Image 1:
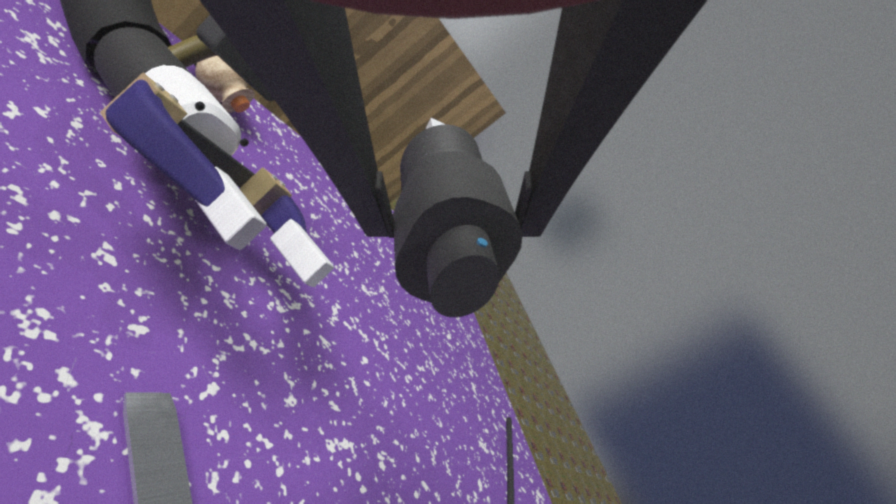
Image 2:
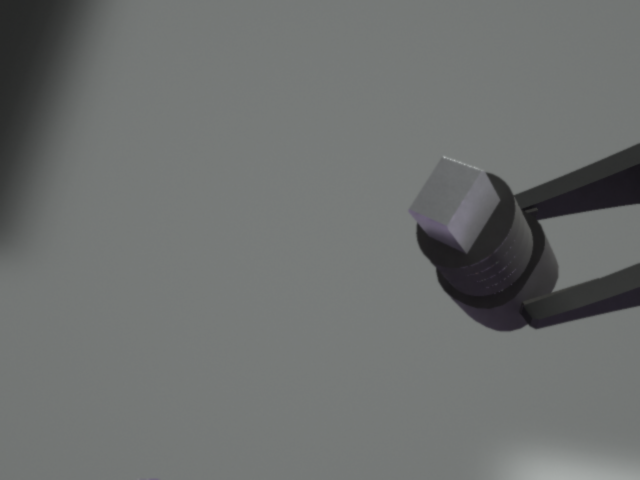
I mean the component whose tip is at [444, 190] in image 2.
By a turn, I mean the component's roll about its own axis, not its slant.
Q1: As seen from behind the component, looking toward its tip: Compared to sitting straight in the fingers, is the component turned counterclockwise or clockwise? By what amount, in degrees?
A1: 27° clockwise
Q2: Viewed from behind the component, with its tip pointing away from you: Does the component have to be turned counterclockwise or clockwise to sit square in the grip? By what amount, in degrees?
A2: 27° counterclockwise
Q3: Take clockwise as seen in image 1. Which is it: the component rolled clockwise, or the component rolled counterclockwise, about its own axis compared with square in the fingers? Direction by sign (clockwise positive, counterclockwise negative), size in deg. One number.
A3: 27
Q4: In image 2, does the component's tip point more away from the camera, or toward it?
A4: Toward
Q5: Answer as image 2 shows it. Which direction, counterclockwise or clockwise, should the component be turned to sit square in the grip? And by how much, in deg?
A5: 27° clockwise
